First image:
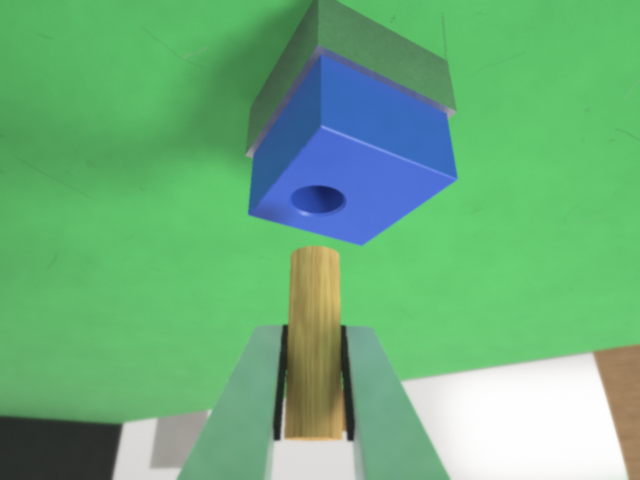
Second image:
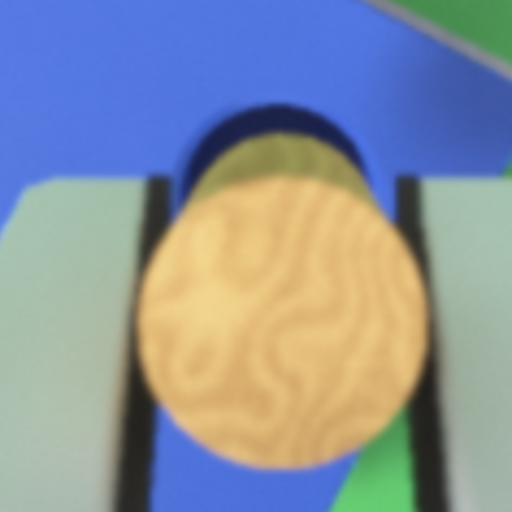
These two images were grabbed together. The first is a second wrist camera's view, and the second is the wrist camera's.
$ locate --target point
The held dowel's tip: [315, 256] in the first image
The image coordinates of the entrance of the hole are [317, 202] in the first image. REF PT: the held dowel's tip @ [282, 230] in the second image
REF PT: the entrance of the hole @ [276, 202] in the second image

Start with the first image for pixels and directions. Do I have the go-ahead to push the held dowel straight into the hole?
Yes. It's lined up and straight, so push it straight in.
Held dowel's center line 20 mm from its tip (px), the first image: [314, 330]
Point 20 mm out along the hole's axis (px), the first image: [316, 266]
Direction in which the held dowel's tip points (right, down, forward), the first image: [0.00, -0.89, 0.46]
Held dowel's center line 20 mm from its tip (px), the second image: [282, 262]
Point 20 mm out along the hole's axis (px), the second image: [275, 227]
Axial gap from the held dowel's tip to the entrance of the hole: 17.4 mm
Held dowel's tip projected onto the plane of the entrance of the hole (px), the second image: [282, 208]
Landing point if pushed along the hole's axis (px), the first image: [315, 201]

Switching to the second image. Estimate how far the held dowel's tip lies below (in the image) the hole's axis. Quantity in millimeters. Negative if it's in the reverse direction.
0.4

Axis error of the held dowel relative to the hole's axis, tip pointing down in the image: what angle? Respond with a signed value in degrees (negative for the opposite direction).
0
